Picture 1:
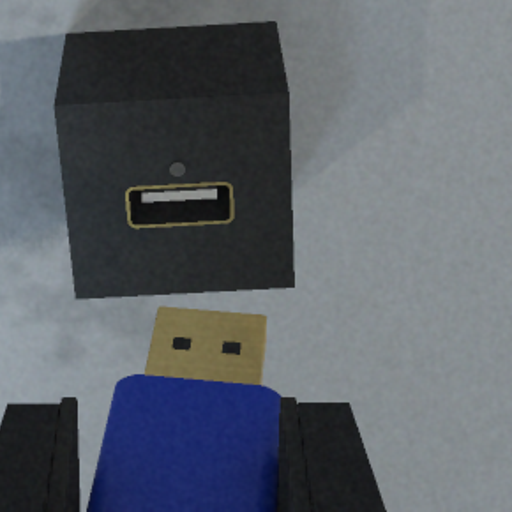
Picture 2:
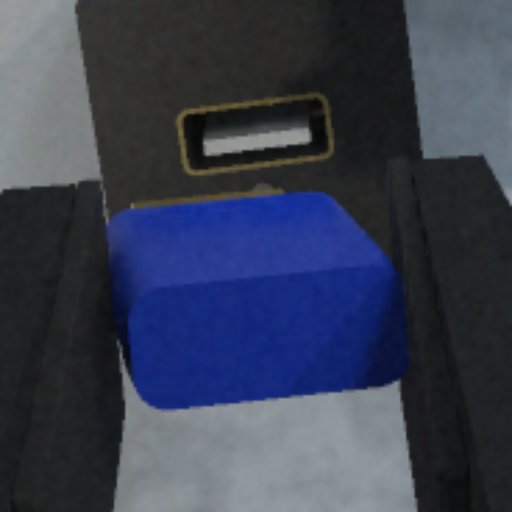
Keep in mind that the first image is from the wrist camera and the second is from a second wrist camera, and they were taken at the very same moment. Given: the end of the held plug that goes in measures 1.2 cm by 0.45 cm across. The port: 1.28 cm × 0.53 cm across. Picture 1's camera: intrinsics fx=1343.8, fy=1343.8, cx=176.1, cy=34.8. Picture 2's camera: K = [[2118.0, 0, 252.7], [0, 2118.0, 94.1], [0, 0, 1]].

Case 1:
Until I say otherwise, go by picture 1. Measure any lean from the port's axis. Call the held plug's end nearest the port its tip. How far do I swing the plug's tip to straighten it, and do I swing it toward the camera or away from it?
6°, away from the camera
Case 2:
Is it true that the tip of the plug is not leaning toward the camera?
No
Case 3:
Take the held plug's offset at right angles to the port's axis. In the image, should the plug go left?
Yes
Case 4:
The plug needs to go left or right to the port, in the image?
Left
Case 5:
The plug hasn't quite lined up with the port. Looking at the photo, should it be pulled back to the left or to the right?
It should be pulled back to the left.
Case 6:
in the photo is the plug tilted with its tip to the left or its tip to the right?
right
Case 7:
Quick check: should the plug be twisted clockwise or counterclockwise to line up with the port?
counterclockwise
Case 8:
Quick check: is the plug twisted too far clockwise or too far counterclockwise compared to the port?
clockwise
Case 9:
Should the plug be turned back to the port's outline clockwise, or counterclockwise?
counterclockwise
